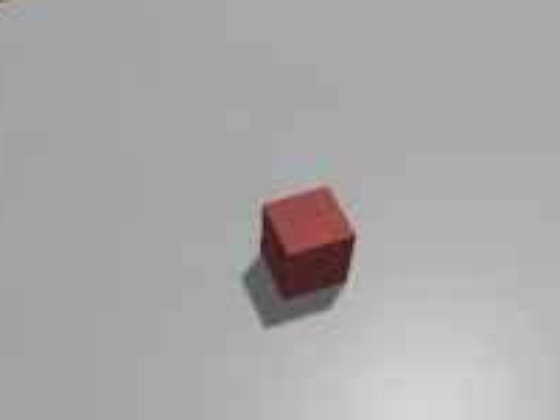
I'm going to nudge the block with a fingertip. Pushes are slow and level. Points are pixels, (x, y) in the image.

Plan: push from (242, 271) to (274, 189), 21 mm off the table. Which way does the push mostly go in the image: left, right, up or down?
up

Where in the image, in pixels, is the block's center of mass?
(305, 243)

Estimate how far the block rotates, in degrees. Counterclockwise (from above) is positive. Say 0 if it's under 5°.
-30
